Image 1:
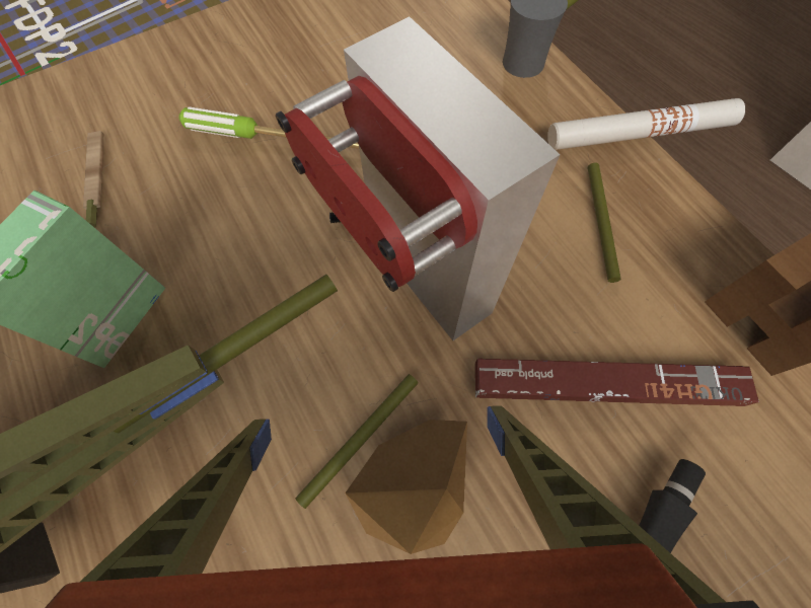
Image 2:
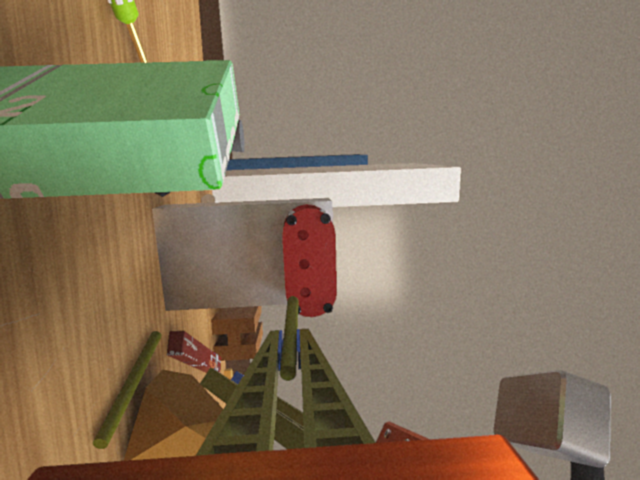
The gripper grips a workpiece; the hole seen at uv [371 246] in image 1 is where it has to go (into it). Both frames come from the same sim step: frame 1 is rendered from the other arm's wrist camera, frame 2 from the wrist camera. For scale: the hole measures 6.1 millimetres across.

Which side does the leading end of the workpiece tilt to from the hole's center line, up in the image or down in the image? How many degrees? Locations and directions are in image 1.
1° up
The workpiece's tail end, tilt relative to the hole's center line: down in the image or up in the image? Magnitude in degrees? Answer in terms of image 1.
1° down
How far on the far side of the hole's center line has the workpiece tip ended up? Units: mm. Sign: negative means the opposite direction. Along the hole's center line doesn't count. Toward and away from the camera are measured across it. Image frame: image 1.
6.6
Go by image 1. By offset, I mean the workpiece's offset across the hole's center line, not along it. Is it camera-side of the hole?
No.
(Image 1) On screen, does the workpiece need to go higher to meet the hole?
Yes
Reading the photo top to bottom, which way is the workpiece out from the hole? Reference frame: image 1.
Toward the bottom
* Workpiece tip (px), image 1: [331, 282]
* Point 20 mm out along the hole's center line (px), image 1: [310, 284]
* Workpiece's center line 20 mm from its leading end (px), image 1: [271, 321]
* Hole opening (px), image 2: [305, 292]
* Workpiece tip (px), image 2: [292, 301]
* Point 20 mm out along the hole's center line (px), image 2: [306, 305]
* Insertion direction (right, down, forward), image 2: [-0.05, -0.21, 0.98]
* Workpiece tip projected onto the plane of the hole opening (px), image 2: [292, 292]
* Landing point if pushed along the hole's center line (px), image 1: [372, 257]
